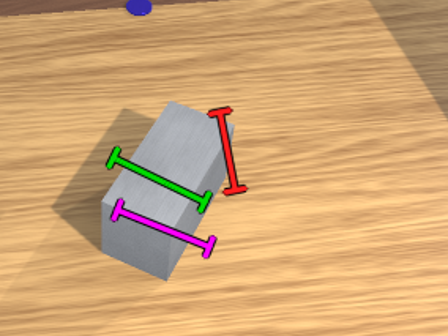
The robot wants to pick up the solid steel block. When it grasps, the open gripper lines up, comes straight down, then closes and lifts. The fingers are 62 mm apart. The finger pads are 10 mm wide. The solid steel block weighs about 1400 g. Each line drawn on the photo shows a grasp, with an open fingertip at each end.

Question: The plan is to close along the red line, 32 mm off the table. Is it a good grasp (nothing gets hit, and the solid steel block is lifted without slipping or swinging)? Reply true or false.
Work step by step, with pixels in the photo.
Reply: Open fingertips: (219, 112) and (235, 190)
Way in: clear.
The fingers overlap it by 16 mm from their tips.
They meet a corner or a slope.
That's too steep for friction to hold.
Answer: false
